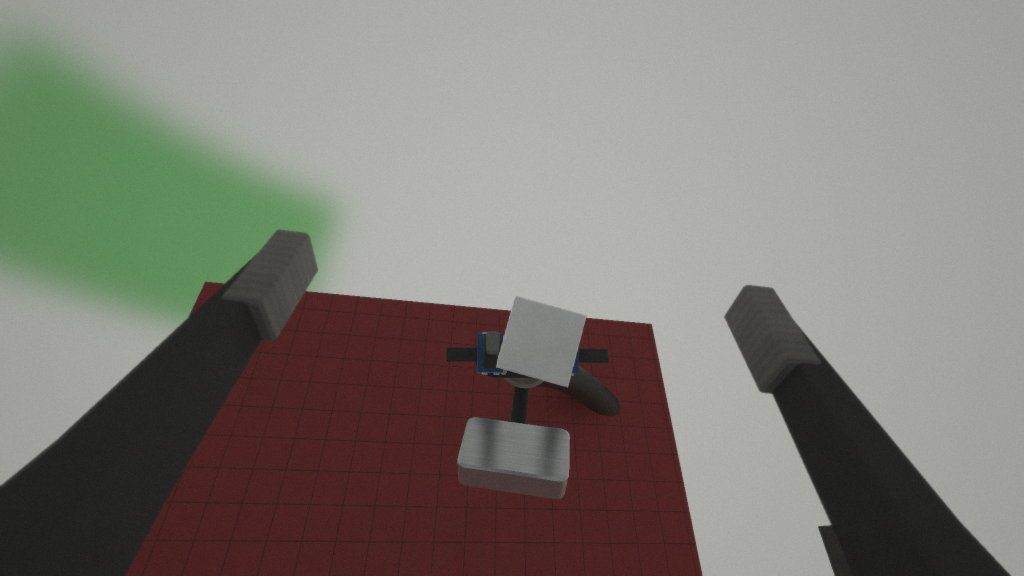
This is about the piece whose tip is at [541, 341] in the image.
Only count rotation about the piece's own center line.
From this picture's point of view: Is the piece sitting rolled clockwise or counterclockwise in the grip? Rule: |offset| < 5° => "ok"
Clockwise

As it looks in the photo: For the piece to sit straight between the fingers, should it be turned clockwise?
No

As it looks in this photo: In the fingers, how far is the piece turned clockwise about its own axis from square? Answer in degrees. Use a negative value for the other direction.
15

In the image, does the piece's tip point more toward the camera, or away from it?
Toward
